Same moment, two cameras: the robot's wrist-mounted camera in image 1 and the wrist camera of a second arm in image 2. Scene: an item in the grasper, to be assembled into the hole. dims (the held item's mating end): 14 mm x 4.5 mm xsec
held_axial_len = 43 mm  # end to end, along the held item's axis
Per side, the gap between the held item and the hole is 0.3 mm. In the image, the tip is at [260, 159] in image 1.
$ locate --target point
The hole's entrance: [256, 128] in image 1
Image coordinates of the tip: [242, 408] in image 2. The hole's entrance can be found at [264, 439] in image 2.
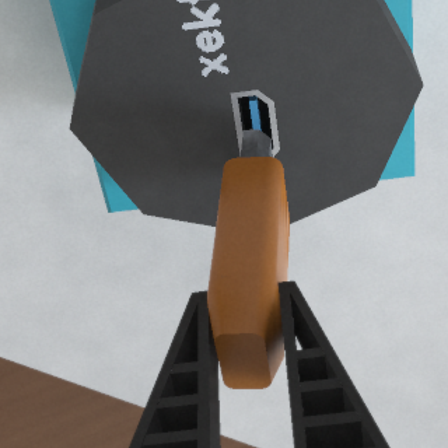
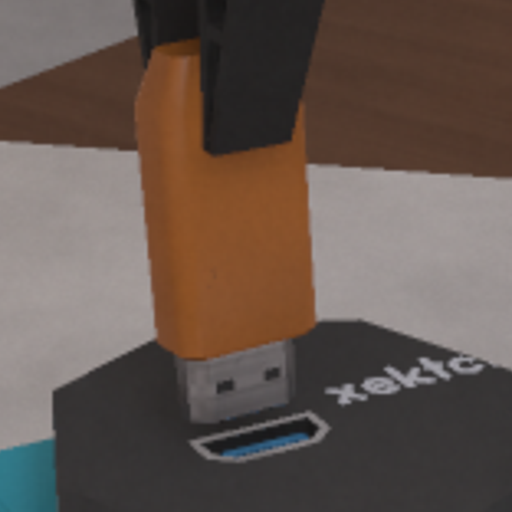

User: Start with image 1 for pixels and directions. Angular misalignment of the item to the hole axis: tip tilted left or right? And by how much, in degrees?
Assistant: right, 6.7 degrees
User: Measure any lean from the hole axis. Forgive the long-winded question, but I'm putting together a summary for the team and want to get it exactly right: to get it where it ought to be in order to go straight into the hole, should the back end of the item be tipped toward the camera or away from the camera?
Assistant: Toward
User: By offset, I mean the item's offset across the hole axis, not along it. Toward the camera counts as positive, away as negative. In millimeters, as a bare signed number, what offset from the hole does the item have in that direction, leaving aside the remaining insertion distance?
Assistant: -3.1
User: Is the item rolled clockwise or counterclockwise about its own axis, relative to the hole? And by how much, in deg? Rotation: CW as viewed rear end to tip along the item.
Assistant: 0.0 degrees
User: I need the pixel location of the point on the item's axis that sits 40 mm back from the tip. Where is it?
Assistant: [245, 343]
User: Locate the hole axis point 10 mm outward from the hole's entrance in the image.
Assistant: [259, 164]
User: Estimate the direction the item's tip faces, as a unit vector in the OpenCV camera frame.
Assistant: [0.07, -0.62, 0.78]
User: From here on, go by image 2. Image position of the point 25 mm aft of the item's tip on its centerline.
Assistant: [226, 203]
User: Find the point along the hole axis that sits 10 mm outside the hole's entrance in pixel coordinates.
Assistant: [265, 363]
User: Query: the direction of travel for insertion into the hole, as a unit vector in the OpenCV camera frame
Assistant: [0.02, 0.85, 0.52]
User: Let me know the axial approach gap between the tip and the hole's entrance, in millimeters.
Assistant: 4.9 mm
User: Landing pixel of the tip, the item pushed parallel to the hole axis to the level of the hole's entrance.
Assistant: [242, 445]
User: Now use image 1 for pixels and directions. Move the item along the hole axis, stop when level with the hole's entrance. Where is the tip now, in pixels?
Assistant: [259, 141]
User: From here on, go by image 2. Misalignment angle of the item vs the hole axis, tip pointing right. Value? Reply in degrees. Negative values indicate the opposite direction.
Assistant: +4.6
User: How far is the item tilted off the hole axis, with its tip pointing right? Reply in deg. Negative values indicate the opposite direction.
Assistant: +4.6
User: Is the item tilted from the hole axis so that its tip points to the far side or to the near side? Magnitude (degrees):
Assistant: near side, 5.3 degrees
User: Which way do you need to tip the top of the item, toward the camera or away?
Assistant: toward
